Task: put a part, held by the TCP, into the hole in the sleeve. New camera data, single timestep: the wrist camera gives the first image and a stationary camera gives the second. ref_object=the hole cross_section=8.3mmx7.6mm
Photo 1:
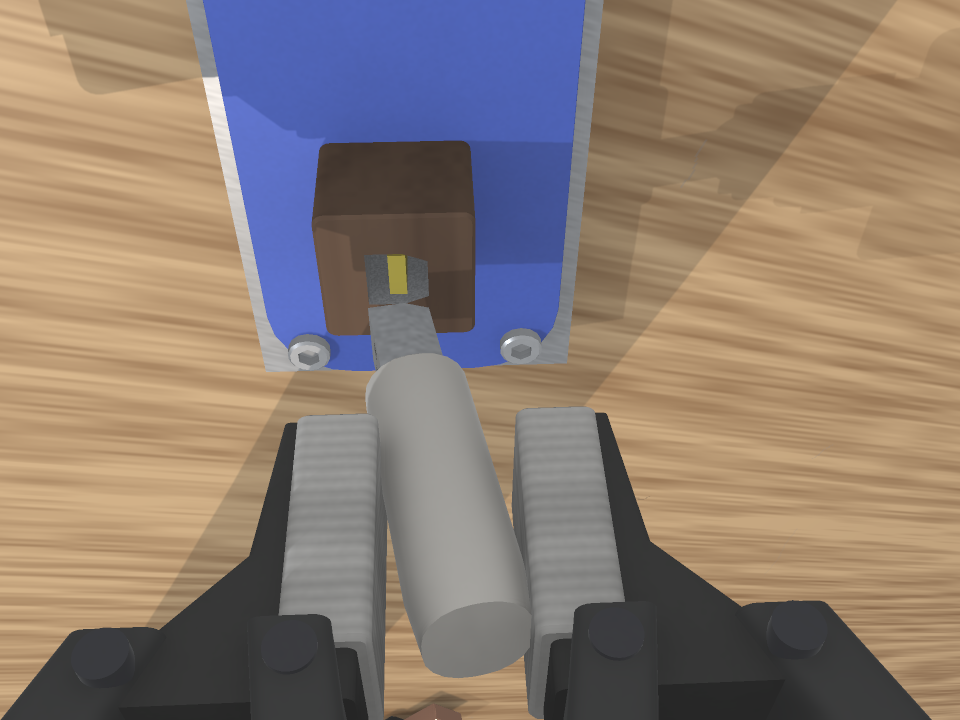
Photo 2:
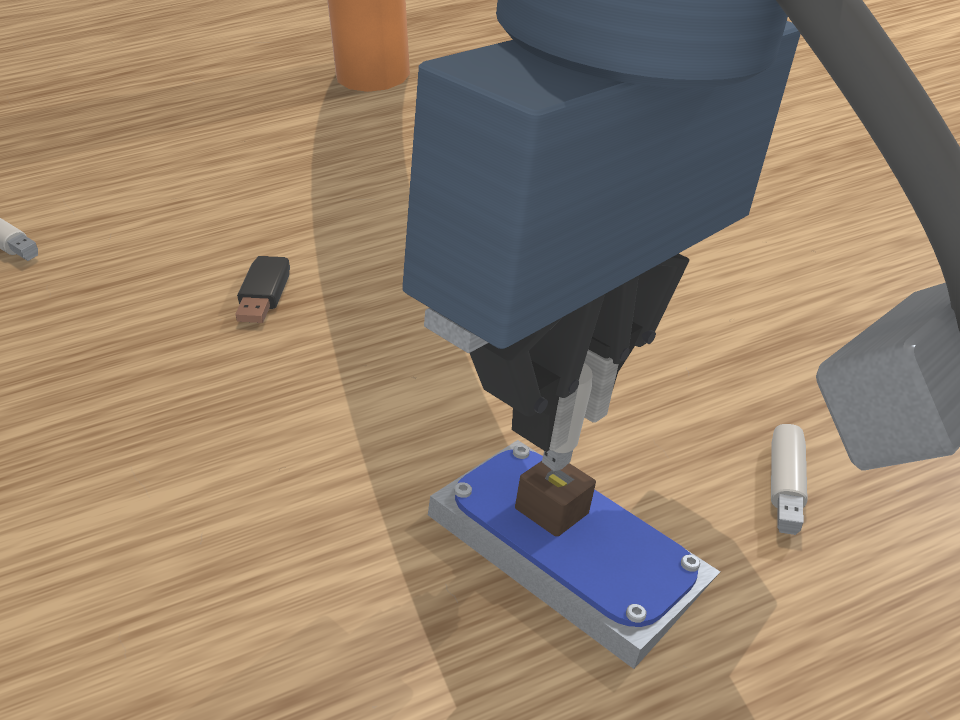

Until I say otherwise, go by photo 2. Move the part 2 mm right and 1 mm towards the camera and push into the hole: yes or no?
No. Swing the part's back end 12° away from the camera, pivoting on its tip. Then make that move, and slide it straight in.
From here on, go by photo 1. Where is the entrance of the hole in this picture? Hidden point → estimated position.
[397, 279]
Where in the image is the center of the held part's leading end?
[400, 328]
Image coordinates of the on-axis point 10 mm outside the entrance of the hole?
[396, 337]
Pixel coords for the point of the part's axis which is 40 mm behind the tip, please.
[465, 588]
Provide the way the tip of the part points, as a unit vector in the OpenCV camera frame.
[-0.21, -0.63, 0.75]
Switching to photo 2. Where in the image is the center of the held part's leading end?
[554, 461]
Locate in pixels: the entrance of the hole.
[558, 478]
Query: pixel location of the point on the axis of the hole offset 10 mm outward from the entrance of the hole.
[562, 456]
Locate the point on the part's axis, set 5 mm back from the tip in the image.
[556, 452]
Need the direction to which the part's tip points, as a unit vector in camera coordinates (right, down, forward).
[-0.08, 0.69, 0.72]
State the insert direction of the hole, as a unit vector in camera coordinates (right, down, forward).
[-0.11, 0.82, 0.56]
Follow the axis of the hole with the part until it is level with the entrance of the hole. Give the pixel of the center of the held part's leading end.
[552, 474]
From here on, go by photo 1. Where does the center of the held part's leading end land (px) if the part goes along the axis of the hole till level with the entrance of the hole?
[400, 295]
